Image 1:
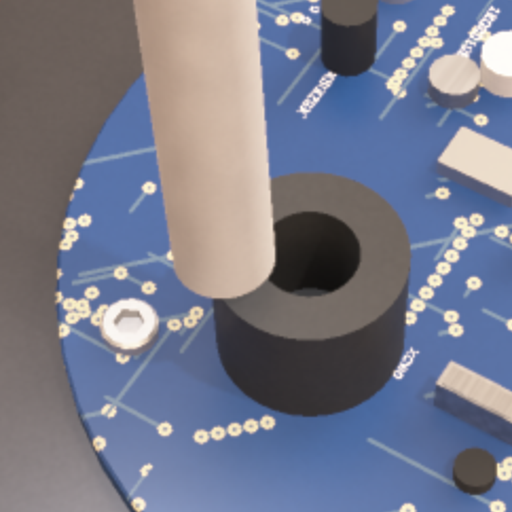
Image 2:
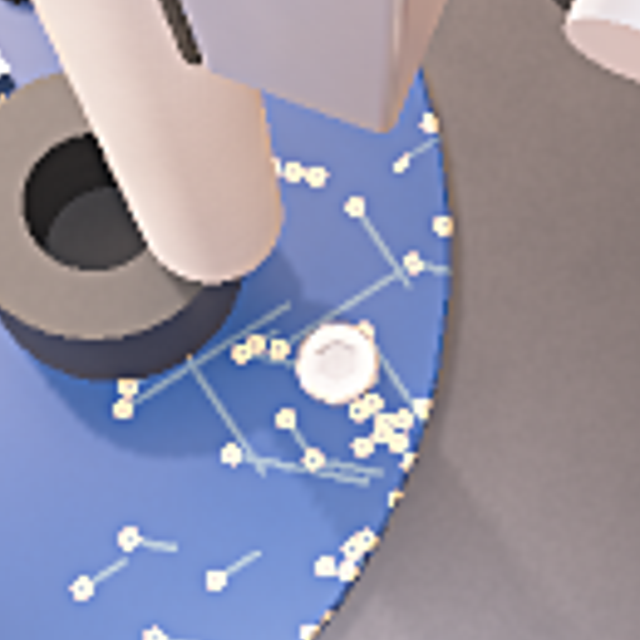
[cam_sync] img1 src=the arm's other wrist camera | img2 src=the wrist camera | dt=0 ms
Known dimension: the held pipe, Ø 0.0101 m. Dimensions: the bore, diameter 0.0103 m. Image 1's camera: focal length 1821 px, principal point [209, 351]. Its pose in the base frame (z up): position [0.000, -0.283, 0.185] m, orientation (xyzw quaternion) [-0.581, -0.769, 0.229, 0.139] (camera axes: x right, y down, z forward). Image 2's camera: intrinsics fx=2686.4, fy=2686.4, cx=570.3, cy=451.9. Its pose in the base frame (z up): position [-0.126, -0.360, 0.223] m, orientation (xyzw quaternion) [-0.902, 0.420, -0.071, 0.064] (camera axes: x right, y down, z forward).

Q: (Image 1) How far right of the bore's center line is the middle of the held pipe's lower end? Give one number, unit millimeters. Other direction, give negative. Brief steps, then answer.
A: Bottom at [224, 257], bore at [309, 253]
Gap along the axis ≈ 2.8 mm
Pushed straight in, it lands at [225, 273]
Its miss has a component of 84.9 px left
Scale that way ≈ 9.98 px/mm
Offset = 84.9 / 9.98 = 8.5 mm
=> -8.5

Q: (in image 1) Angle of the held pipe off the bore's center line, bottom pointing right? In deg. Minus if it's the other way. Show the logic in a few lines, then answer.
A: Bottom at [224, 257]
30 mm back along its center line: [199, 42]
If it were straight, that would be at [208, 59]
The difference has a component of 8.3 px left
At about 11.77 px/mm, that's 8.3 / 11.77 = 0.7 mm
Its rear end leans asin(0.7 / 30) = 1° that way, so its bottom points right
=> 1

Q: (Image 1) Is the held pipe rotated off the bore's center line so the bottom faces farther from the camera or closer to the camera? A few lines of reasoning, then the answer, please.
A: Bottom at [224, 257]
30 mm back along its center line: [199, 42]
If it were straight, that would be at [208, 59]
The difference has a component of 18.4 px farther from the camera
At about 9.09 px/mm, that's 18.4 / 9.09 = 2.0 mm
Its rear end leans asin(2.0 / 30) = 4° that way, so its bottom points closer to the camera
=> closer

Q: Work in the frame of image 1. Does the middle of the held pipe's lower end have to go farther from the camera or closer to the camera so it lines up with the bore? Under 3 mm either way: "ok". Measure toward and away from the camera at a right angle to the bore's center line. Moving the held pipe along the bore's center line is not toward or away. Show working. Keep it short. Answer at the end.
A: Image 1: bottom at [224, 257], bore at [309, 253]
Image 2: bottom at [211, 212], bore at [94, 201]
Let g be the gap along the axis, d the offset away from image 1's camera, and s the offset to the right in image 1
s ≈ -8.5 mm
In image 1 it looks -0.3 mm out along the axis: 0.56 g + 0.83 d + 0.03 s = -0.3
In image 2 it looks -3.5 mm out along the axis: 0.28 g - 0.7 d + 0.66 s = -3.5
Solving: g = 2.8 mm, d = -1.9 mm
=> ok
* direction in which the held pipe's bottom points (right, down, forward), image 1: [0.08, 0.57, 0.82]
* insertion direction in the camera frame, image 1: [0.05, 0.51, 0.86]
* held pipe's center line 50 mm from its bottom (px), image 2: [152, 29]
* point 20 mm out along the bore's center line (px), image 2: [63, 119]
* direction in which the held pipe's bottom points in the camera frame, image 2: [-0.07, 0.10, 0.99]
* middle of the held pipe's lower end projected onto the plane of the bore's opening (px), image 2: [213, 222]

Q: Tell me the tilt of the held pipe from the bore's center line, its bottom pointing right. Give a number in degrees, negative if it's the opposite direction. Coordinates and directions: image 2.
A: 1

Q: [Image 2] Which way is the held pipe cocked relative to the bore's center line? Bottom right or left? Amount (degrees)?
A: right, 1°

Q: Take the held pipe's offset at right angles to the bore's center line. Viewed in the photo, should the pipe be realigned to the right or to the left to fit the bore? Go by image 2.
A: Left

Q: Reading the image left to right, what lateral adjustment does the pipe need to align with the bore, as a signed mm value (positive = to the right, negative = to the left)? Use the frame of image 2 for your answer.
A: -7.8 mm
